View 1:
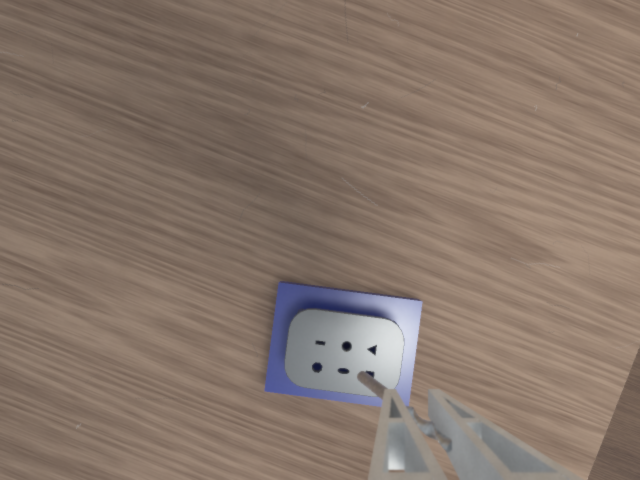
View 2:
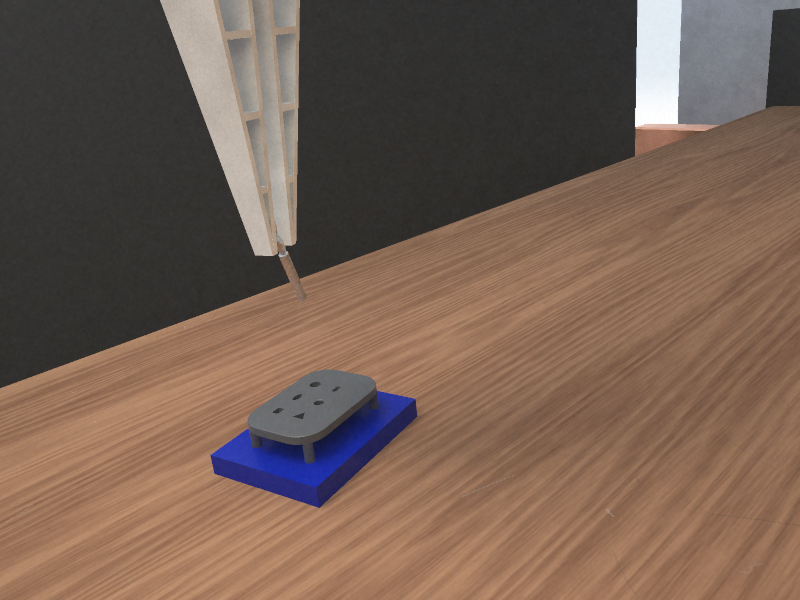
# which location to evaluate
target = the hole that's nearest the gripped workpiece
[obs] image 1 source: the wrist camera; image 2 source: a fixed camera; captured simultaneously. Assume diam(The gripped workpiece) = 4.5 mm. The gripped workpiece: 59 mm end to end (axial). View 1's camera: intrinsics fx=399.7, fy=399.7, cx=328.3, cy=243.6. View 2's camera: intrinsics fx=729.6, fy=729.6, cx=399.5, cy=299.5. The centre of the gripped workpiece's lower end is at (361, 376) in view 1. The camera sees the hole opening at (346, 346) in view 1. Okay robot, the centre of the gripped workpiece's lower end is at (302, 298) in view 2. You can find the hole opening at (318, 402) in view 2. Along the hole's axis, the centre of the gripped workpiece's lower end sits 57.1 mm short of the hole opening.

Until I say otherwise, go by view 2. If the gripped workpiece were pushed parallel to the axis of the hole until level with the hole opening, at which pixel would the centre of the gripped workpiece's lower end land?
(319, 406)
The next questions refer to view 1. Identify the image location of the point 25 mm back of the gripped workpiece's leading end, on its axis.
(391, 398)
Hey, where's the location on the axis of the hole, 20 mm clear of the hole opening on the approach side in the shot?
(348, 356)
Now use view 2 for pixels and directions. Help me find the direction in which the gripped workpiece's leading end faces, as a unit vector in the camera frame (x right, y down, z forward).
[0.24, 0.75, 0.61]
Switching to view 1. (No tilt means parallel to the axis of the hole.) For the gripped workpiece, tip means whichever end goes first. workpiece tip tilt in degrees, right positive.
-20
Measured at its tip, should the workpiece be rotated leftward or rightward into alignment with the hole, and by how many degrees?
Rightward, 20°
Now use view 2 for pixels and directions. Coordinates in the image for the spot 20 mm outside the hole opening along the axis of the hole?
(313, 366)
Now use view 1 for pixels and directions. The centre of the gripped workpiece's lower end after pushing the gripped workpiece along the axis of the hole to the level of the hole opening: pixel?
(353, 342)
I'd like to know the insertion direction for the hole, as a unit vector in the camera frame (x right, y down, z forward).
[0.00, 0.00, 1.00]
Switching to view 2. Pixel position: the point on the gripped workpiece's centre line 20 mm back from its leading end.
(288, 264)
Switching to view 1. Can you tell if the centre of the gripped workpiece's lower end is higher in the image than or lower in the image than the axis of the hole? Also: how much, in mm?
2 mm higher
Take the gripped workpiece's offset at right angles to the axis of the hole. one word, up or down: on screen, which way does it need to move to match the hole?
down
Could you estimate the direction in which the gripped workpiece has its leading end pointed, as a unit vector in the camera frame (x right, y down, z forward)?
[-0.34, -0.02, 0.94]
